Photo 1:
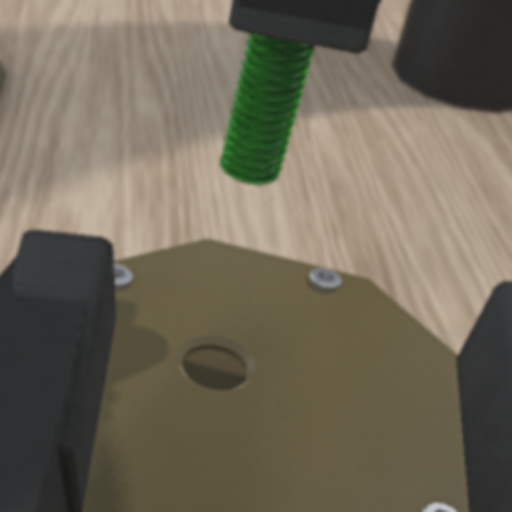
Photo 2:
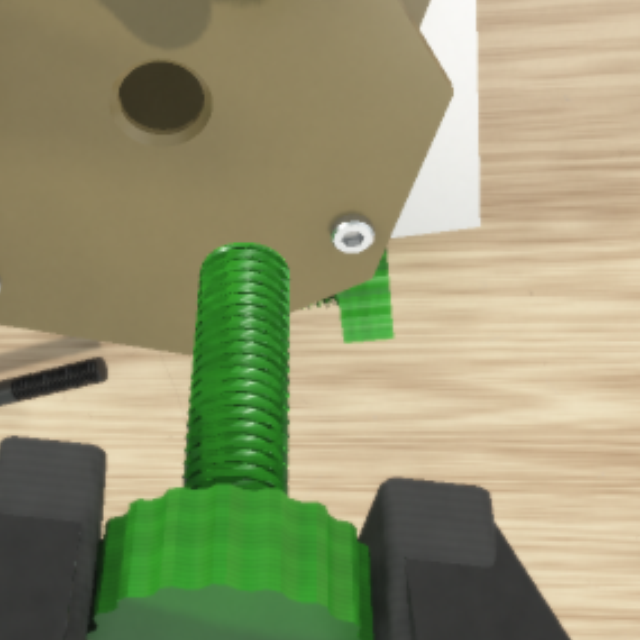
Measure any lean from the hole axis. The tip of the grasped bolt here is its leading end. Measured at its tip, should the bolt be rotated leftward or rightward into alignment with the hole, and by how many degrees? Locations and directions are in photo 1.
Rightward, 2°
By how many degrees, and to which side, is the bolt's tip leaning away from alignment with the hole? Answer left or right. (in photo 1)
2 degrees, left
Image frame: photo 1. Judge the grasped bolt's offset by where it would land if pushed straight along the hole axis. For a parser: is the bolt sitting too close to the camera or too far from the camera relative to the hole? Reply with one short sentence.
It is too far from the camera.
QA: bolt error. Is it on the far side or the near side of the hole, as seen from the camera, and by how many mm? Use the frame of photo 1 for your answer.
Far side, 11 mm
